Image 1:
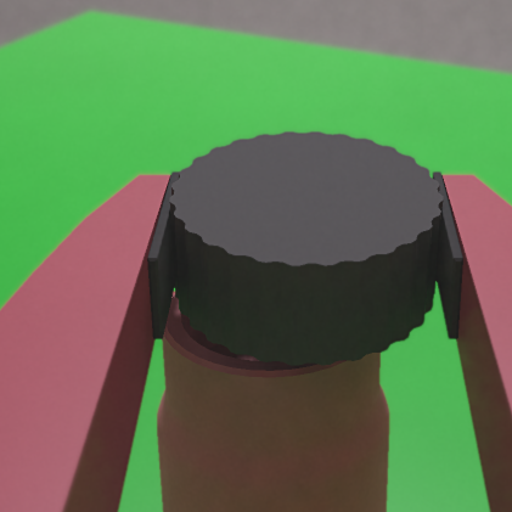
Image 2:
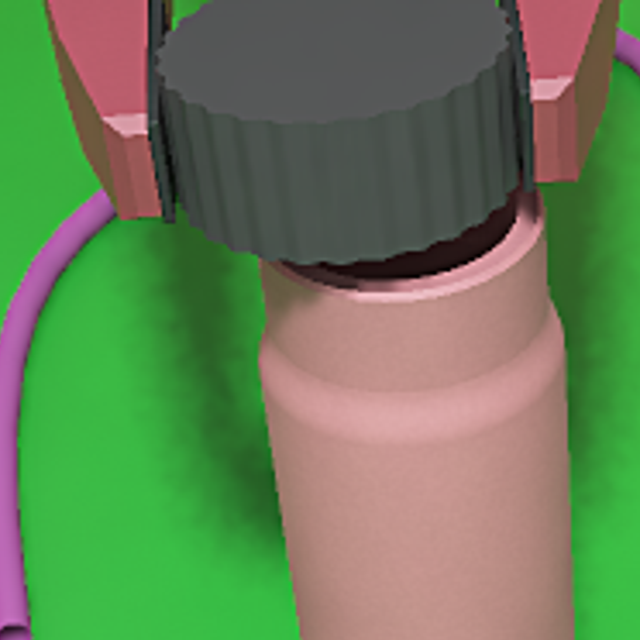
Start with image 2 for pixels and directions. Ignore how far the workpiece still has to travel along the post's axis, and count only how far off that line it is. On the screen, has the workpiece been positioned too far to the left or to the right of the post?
It has been positioned too far to the left.

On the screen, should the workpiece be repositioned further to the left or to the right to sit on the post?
It should be repositioned further to the right.

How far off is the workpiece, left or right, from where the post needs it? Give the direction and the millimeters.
5 mm left

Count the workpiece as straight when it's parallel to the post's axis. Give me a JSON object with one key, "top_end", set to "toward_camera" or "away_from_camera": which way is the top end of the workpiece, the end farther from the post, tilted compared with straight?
{"top_end": "away_from_camera"}

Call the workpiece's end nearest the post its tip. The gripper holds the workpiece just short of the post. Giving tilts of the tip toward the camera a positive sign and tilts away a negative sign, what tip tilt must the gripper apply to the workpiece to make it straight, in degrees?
-5°
